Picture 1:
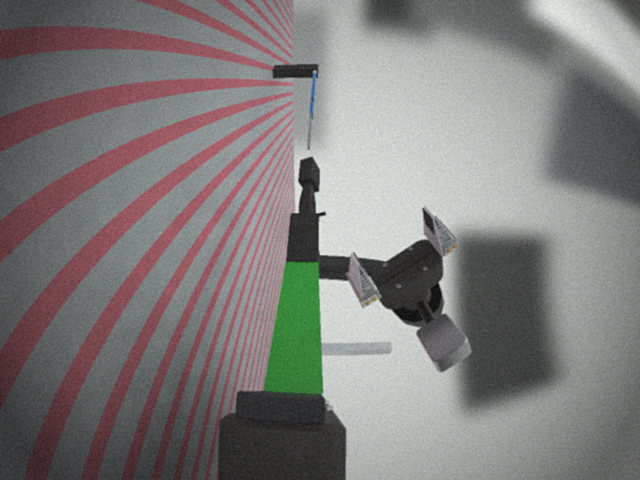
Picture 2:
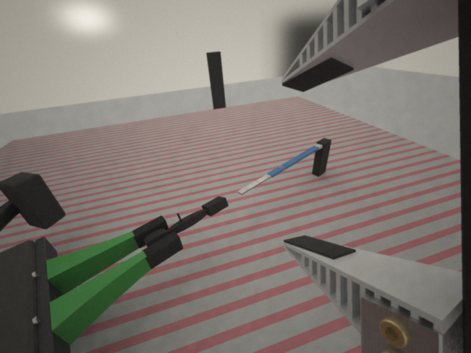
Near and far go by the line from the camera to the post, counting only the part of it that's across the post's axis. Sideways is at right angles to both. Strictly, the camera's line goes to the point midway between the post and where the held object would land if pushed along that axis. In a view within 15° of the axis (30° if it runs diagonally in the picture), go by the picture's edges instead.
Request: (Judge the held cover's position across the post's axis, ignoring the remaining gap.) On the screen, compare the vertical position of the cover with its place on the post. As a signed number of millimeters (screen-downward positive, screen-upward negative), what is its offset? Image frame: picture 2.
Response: -1.5 mm
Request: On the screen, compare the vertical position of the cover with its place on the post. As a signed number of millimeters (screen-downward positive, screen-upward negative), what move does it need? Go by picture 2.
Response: +1.5 mm
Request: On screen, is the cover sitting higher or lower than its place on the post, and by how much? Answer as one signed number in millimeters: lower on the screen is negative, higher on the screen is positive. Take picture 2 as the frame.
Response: +1.5 mm
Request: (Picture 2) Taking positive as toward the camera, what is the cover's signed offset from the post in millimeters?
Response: +1.3 mm
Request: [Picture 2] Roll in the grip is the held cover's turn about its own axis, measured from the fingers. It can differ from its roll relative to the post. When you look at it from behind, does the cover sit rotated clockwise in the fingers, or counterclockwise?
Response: counterclockwise
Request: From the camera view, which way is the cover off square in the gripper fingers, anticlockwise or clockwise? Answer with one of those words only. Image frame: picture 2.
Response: anticlockwise
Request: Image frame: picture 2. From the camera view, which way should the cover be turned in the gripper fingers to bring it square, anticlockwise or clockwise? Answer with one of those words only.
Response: clockwise
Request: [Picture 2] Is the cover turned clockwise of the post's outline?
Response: No.
